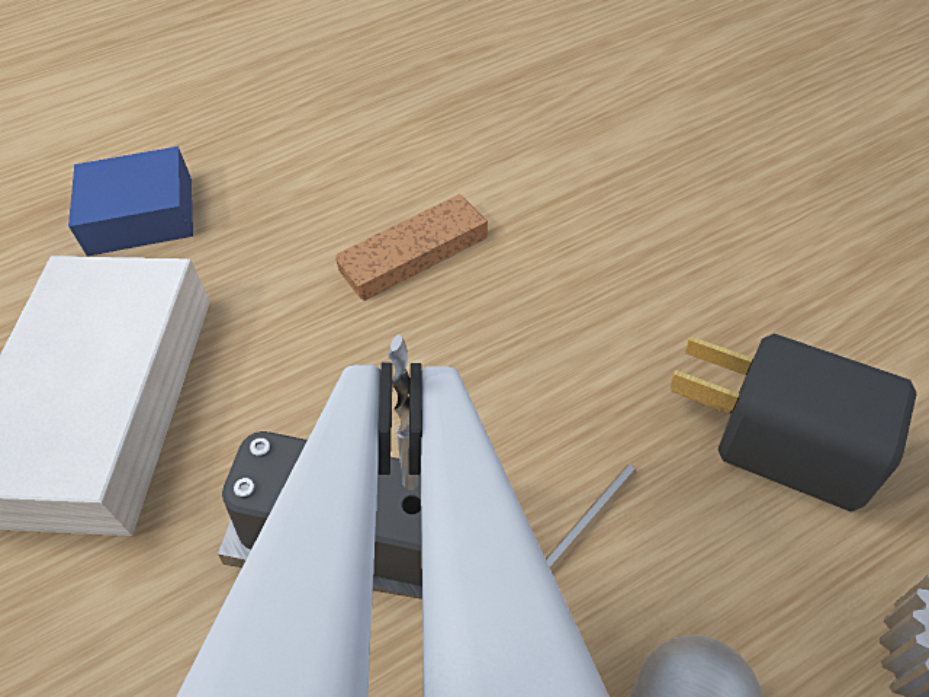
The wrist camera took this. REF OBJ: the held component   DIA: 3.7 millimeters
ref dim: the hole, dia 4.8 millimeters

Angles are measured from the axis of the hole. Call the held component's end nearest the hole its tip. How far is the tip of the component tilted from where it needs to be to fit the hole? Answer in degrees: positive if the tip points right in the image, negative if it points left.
+4°
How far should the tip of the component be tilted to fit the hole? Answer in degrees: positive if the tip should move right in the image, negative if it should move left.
-4°
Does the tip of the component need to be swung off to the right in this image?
No.
